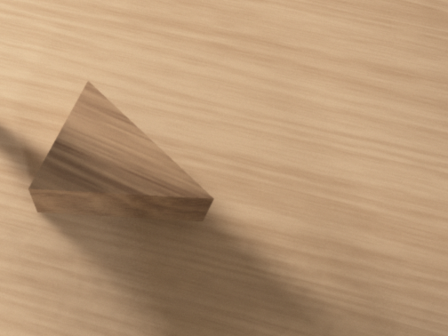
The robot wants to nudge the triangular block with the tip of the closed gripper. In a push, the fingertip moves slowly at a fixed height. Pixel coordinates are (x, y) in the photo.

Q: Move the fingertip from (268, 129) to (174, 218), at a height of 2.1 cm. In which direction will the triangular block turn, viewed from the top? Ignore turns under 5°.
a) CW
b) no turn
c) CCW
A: a
